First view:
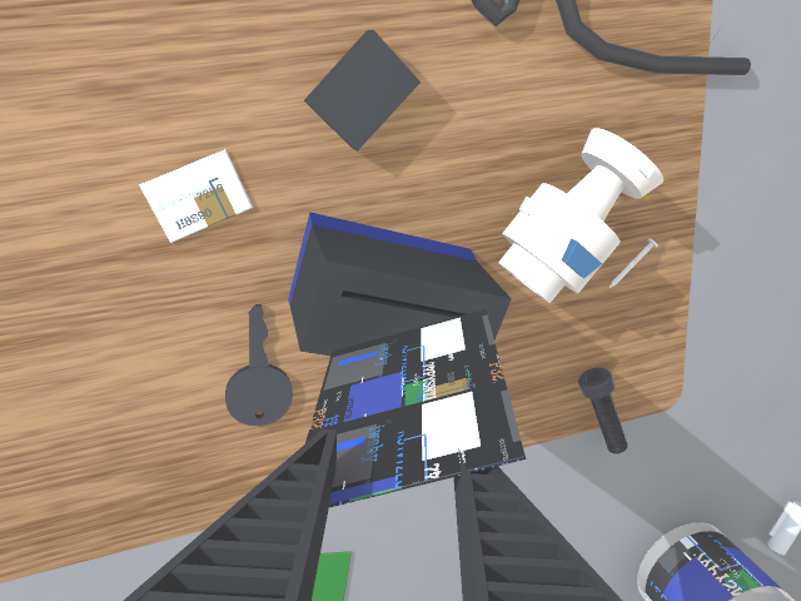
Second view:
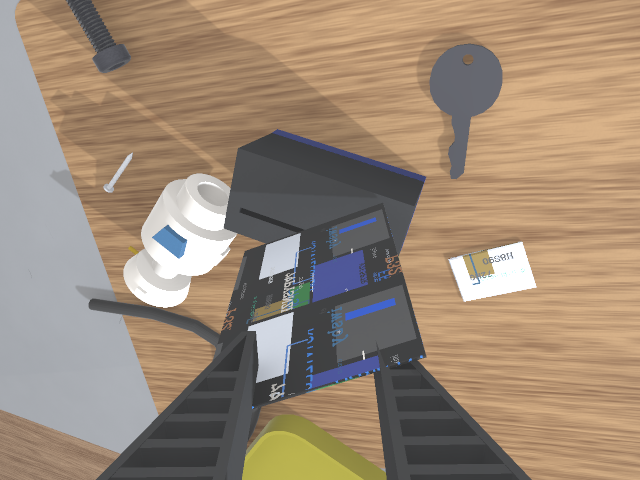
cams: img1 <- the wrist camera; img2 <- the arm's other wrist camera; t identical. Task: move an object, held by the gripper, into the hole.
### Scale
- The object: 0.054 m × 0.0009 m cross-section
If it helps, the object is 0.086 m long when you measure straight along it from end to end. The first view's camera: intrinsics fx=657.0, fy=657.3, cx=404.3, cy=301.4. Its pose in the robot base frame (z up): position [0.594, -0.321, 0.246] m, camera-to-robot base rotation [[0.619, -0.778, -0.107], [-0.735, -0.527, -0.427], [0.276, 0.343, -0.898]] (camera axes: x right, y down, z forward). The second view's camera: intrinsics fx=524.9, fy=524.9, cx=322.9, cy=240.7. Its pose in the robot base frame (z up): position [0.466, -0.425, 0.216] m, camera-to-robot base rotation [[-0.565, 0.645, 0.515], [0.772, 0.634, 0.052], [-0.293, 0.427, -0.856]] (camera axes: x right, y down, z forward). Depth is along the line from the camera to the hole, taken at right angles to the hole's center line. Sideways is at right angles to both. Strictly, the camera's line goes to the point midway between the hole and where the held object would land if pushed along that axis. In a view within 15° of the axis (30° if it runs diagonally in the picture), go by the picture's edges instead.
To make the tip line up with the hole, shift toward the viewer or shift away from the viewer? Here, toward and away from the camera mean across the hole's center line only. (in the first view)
toward
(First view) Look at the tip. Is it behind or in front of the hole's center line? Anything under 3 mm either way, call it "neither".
neither
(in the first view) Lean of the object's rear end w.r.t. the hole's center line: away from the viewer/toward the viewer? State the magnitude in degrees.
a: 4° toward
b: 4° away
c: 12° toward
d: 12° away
c
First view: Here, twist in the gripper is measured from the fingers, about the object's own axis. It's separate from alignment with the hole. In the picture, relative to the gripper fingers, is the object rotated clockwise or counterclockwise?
It's rotated counterclockwise.
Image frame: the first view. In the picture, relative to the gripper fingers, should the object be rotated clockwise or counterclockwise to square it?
It should be rotated clockwise.
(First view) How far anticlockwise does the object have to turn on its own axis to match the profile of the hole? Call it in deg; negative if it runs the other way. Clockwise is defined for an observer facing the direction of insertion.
-35
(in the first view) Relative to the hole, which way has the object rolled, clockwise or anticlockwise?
anticlockwise
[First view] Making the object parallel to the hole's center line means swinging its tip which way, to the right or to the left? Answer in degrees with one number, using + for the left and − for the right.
11
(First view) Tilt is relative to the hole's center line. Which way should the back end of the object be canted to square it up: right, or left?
It should be canted right.
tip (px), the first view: [408, 331]
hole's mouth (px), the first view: [418, 307]
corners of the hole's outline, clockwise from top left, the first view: [343, 290], [489, 318], [487, 323], [341, 296]
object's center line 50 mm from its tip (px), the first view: [405, 405]
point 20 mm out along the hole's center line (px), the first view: [435, 335]
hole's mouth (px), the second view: [305, 232]
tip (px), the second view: [312, 228]
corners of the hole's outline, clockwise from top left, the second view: [240, 207], [373, 253], [372, 259], [239, 212]
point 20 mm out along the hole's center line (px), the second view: [287, 251]
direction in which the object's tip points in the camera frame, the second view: [0.00, -0.44, 0.90]
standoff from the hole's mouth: 0.74 cm
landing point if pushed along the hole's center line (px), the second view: [318, 221]
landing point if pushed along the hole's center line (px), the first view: [402, 321]
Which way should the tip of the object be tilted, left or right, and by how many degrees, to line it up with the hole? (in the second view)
Right, 16 degrees
